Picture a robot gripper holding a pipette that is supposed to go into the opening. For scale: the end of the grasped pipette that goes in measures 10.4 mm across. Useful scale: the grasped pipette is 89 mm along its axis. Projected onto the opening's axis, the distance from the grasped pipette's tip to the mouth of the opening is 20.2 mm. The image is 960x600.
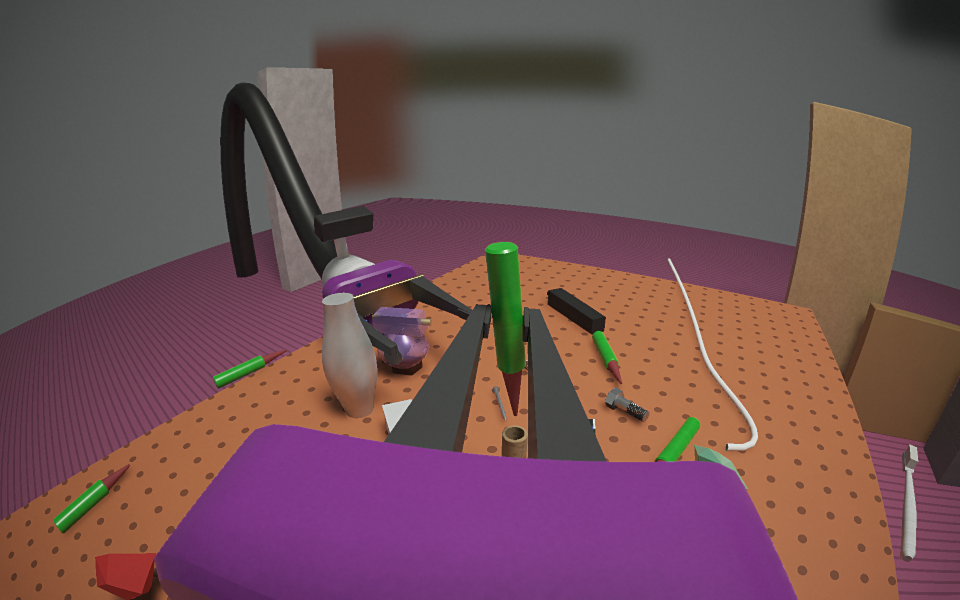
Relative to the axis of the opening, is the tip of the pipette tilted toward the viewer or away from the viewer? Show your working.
Tip at (515, 414)
50 mm back along its center line: (508, 330)
If it were straight, that would be at (517, 327)
The difference has a component of 2.0 px toward the viewer
At about 1.02 px/mm, that's 2.0 / 1.02 = 2.0 mm
Its top leans asin(2.0 / 50) = 2° that way, so its tip points away from the viewer
So: away
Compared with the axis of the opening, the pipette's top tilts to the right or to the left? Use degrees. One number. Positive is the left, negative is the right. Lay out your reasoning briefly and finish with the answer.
Tip at (515, 414)
50 mm back along its center line: (508, 330)
If it were straight, that would be at (517, 327)
The difference has a component of 9.1 px to the left
At about 2.24 px/mm, that's 9.1 / 2.24 = 4.1 mm
Its top leans asin(4.1 / 50) = 5° that way, so its tip points to the right
So: 5
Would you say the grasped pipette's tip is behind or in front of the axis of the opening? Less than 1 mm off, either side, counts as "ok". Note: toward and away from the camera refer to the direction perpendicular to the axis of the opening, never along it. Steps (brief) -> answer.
Tip at (515, 414), opening at (514, 433)
Gap along the axis ≈ 20.2 mm
Pushed straight in, it lands at (514, 443)
Its miss has a component of 10.1 px toward the viewer
Scale that way ≈ 1.22 px/mm
Offset = 10.1 / 1.22 = 8.3 mm
So: in front
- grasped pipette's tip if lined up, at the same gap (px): (515, 405)
